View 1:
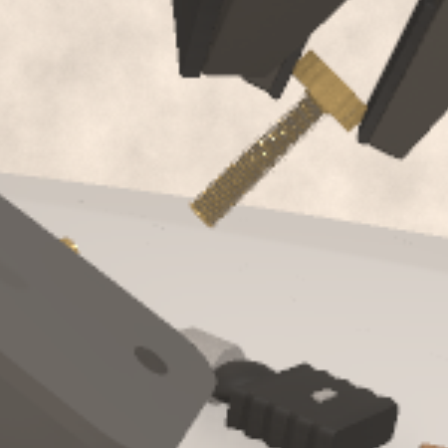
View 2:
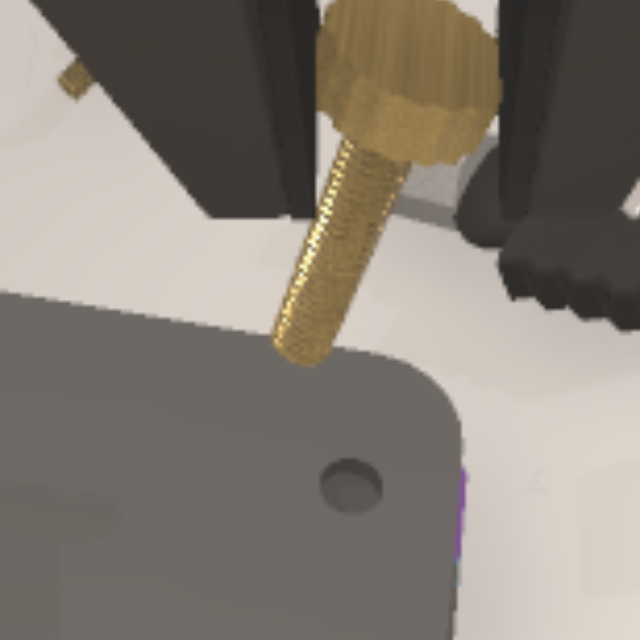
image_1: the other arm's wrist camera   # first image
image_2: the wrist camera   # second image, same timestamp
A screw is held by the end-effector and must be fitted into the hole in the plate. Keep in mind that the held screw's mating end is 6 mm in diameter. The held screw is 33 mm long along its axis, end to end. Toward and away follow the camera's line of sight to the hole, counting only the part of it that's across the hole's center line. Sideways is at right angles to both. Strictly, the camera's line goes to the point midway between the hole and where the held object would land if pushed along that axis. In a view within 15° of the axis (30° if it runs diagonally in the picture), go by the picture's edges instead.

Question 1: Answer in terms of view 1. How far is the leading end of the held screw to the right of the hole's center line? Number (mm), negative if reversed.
-8
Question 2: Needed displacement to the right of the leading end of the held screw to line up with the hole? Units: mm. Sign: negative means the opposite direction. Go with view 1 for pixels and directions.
8
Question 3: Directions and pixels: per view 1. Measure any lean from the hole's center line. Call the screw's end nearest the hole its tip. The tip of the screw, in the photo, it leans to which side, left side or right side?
left
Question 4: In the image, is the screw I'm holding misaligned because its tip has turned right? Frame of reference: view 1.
No
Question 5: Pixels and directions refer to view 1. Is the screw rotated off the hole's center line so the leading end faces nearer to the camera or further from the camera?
nearer
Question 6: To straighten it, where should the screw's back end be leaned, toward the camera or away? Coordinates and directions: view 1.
It should be leaned toward the camera.
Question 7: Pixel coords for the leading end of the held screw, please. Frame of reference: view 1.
(200, 216)
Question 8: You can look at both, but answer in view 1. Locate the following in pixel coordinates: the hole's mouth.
(151, 360)
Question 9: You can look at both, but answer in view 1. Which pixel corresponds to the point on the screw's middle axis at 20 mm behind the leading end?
(285, 134)
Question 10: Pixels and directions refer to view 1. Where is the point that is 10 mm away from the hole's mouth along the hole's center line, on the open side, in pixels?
(182, 319)
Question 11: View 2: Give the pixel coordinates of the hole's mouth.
(351, 486)
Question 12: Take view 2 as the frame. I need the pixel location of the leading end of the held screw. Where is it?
(300, 342)
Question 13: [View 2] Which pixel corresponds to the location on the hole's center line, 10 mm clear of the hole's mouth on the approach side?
(362, 441)
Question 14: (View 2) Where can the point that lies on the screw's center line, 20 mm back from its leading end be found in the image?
(365, 180)
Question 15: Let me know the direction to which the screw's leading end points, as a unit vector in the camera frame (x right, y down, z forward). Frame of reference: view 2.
[-0.31, 0.52, 0.79]
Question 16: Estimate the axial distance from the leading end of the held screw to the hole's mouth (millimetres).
27 mm
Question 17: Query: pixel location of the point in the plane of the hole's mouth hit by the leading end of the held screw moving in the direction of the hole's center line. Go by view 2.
(280, 481)
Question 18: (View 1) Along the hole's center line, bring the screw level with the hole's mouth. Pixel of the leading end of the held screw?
(114, 334)
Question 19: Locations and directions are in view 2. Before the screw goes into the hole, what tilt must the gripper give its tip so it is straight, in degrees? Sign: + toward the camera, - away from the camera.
-9°
